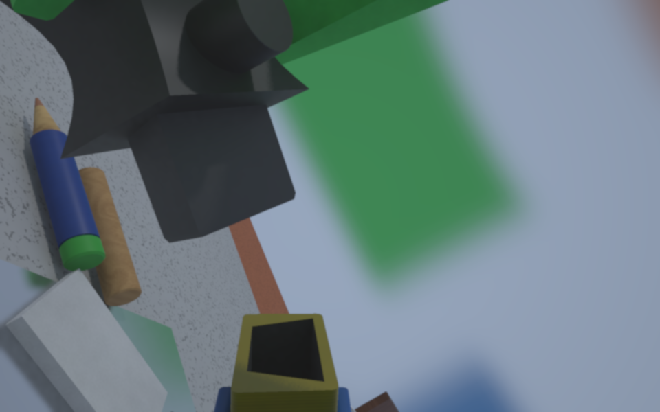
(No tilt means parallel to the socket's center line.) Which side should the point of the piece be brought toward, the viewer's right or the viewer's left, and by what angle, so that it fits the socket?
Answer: The viewer's left, 20°
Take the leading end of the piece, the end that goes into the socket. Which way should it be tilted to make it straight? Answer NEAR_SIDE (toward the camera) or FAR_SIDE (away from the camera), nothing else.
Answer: FAR_SIDE
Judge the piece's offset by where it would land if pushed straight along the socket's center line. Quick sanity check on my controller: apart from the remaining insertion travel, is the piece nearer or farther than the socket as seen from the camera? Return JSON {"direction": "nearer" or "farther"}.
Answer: {"direction": "nearer"}
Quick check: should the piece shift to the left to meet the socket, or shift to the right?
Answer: It should shift to the right.
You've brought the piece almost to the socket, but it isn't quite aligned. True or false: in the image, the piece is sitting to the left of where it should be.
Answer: True
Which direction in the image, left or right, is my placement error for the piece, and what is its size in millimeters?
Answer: Left, 11.3 mm
